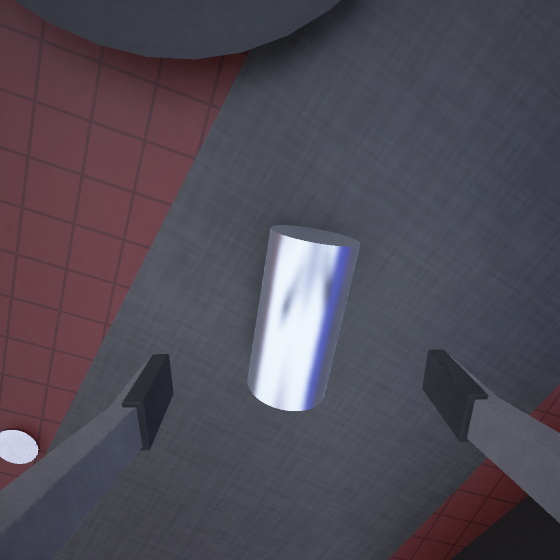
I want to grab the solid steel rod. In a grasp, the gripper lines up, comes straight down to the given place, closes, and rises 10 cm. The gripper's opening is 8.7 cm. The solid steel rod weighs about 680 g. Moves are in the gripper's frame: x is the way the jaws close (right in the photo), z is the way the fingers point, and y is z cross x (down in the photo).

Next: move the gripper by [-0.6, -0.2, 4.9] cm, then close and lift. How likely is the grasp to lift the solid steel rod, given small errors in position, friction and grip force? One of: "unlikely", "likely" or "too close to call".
likely
